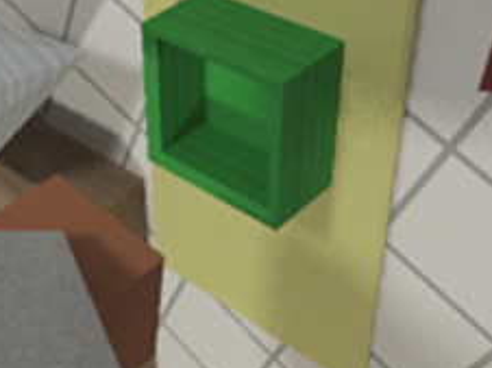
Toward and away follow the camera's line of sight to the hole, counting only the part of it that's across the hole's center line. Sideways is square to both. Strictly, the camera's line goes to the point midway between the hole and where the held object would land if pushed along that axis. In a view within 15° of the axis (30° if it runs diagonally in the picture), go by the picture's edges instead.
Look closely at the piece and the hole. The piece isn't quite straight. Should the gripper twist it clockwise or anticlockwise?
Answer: anticlockwise

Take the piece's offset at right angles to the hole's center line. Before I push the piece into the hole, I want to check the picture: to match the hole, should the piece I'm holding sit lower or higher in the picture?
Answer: higher

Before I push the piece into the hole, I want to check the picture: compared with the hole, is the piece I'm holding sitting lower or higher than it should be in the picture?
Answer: lower

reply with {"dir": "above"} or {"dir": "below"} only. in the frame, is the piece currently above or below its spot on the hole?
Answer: {"dir": "below"}

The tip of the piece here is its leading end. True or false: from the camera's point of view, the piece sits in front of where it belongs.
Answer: True
